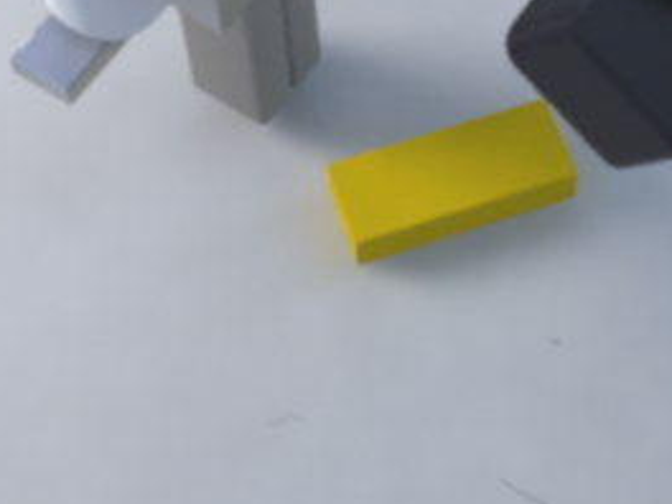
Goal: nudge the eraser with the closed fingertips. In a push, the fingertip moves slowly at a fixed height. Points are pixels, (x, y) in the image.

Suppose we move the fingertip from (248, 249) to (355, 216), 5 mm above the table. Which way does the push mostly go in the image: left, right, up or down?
right

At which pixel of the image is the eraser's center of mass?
(452, 181)

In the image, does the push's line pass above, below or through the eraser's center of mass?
Through it

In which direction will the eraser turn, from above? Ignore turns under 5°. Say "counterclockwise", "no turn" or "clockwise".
no turn
